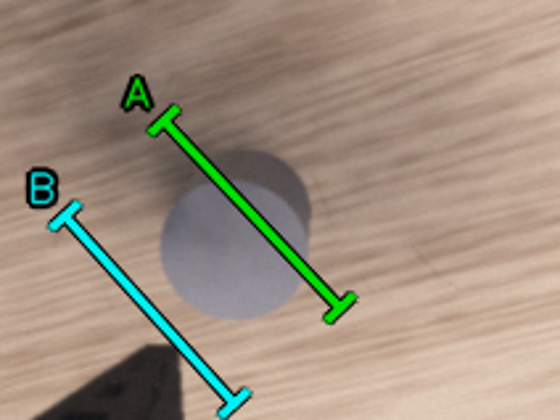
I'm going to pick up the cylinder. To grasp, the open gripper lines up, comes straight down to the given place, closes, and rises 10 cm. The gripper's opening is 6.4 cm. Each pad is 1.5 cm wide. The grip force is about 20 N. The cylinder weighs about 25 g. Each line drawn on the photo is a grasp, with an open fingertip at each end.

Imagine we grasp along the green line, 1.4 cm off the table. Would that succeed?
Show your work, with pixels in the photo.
Open fingertips: [163, 120] and [340, 308]
Way in: clear.
The fingers overlap it by 1.7 cm from their tips.
Width at the pads: 3.3 cm
Once gripped, the pads press on it head-on.
Weight: about 25 g
Center of mass: [241, 230], 0.4 cm horizontally from the middle of where it's gripped
The pads can hold that.
Answer: Yes.
